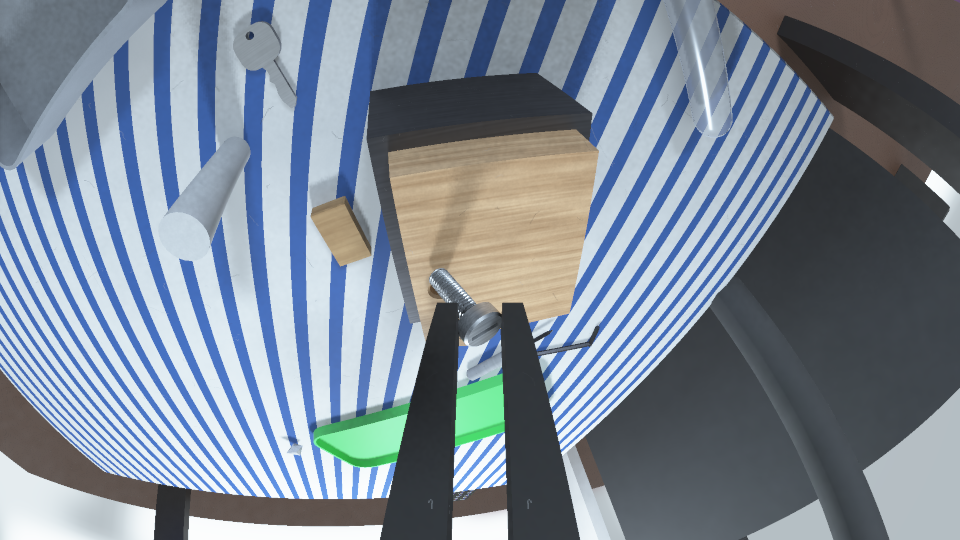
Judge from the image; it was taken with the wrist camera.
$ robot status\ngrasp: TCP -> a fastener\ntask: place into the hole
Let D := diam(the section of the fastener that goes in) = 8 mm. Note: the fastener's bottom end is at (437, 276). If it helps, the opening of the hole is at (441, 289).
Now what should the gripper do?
Swing the fastener's tail end 22 degrees left and 3 degrees closer to the camera, pivoting on its tip. Move the fastener 8.8 mm farther from the camera. Then slide it straight in.
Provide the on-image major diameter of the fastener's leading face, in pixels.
21 px
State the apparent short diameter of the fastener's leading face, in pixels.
13 px
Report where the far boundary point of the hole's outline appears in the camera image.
(443, 296)
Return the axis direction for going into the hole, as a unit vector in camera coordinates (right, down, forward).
[-0.23, -0.67, 0.71]
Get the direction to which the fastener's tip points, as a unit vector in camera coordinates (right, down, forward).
[-0.57, -0.58, 0.58]
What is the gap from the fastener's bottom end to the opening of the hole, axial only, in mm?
1.5 mm
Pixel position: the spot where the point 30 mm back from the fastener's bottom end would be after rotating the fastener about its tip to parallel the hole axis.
(452, 341)
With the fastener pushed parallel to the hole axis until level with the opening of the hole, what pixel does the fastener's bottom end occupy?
(437, 273)
